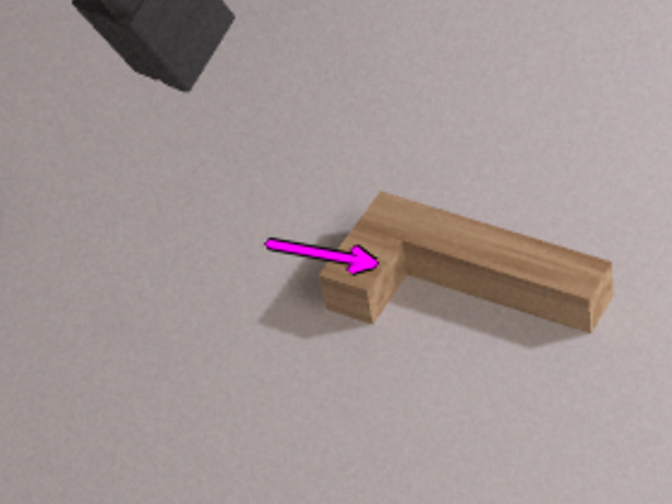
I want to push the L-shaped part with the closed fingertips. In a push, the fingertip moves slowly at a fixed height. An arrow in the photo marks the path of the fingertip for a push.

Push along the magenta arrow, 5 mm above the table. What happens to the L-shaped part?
It slides along with almost no turn.
